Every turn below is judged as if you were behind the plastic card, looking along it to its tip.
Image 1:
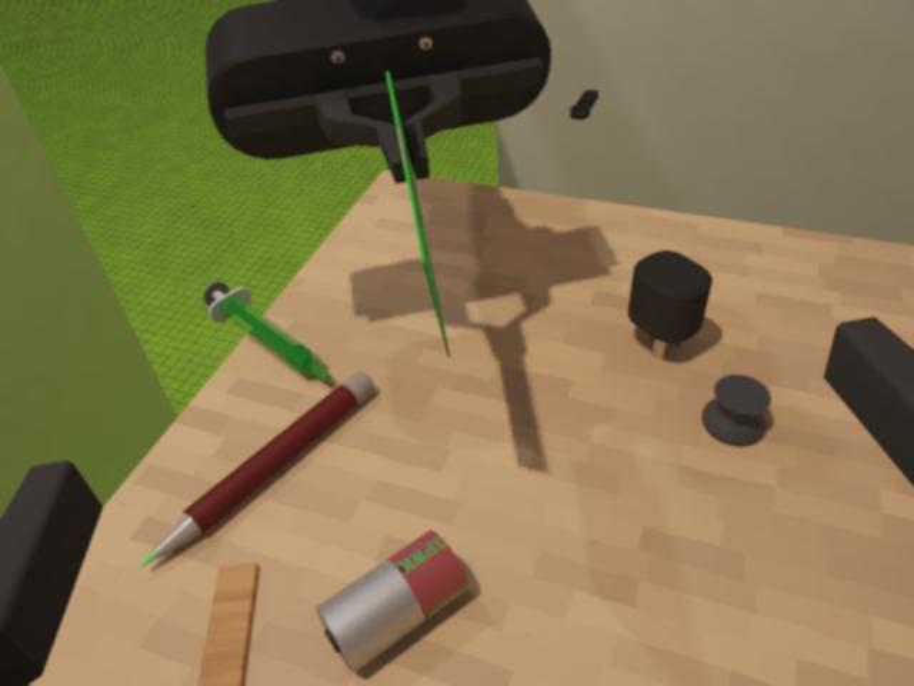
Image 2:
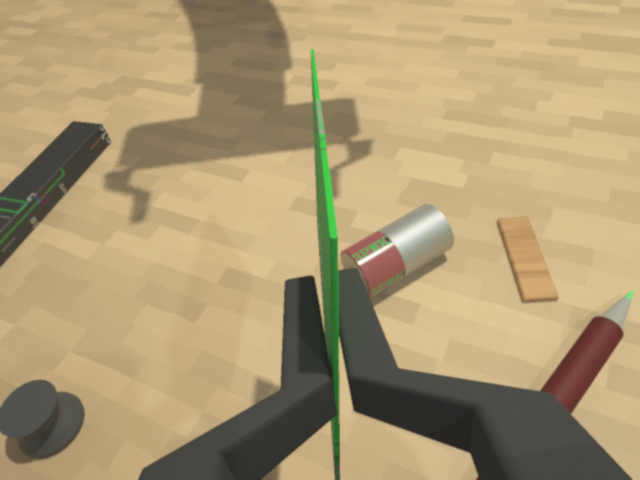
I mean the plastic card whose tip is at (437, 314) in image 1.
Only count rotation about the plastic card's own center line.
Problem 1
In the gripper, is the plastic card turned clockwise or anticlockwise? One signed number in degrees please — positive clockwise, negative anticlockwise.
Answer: 6.3
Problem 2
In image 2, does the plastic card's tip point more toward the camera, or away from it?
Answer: Away
